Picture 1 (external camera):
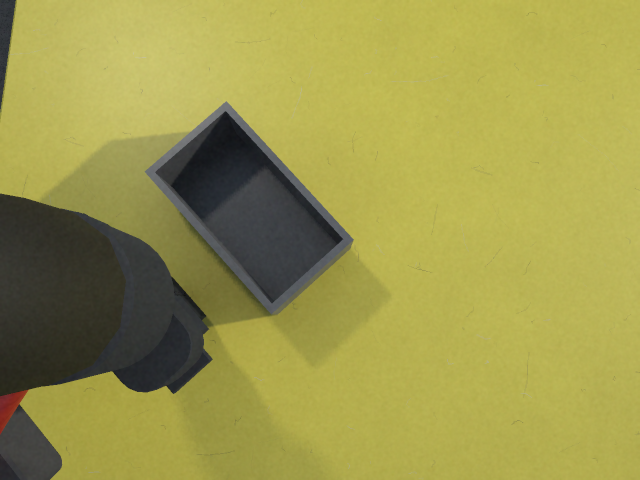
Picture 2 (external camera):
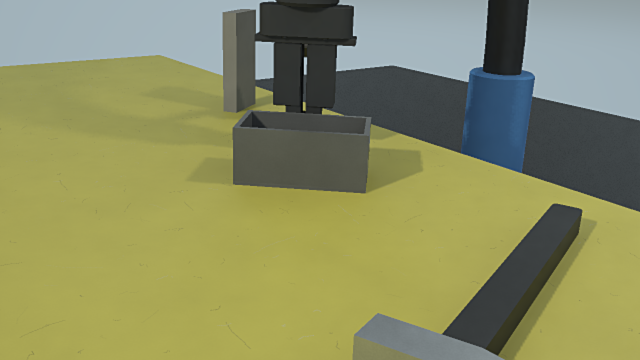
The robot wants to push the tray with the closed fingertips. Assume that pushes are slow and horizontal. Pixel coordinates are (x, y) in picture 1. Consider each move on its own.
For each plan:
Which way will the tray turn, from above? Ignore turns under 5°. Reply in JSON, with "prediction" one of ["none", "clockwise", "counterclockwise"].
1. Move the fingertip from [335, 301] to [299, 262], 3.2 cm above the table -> {"prediction": "none"}
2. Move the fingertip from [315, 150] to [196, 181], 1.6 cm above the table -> {"prediction": "counterclockwise"}
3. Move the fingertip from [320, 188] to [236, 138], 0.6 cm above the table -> {"prediction": "counterclockwise"}
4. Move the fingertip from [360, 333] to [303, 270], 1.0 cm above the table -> {"prediction": "none"}
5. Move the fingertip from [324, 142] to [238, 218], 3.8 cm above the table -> {"prediction": "none"}
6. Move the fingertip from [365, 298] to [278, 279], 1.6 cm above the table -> {"prediction": "clockwise"}
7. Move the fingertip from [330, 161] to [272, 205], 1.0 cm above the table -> {"prediction": "none"}
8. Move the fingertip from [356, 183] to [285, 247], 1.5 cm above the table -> {"prediction": "clockwise"}
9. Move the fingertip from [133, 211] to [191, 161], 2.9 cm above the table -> {"prediction": "clockwise"}
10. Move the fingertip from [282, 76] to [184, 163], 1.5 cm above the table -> {"prediction": "counterclockwise"}
